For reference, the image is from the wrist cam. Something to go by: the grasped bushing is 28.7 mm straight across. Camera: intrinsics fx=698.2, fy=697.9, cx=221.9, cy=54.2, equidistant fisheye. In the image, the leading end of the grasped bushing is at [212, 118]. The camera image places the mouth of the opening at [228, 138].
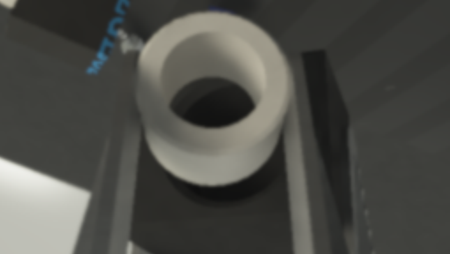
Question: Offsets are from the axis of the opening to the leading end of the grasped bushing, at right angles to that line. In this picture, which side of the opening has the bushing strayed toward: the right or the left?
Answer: It has strayed toward the right.

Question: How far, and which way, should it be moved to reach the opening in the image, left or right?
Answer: 1.1 mm left

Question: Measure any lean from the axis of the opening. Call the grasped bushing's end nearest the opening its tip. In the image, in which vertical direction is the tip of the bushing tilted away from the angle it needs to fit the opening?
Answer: Up

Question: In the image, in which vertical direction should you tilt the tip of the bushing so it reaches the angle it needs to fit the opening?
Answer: Down

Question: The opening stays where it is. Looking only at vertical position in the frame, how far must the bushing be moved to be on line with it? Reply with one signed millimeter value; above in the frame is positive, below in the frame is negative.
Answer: +1.8 mm

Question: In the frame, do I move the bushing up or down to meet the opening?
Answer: up

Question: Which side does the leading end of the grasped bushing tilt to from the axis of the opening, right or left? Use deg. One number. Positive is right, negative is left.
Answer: -18.8

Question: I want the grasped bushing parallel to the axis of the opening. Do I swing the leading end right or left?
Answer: Right
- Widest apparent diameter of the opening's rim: 128 px
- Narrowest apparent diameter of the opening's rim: 111 px
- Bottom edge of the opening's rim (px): [228, 199]
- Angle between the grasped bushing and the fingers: 64.0°
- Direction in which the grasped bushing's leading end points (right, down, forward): [-0.02, 0.42, 0.91]
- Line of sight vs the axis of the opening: 29.1°
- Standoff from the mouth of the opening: 14.7 mm
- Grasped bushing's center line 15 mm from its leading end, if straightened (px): [187, 86]
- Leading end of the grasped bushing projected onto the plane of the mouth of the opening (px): [233, 144]
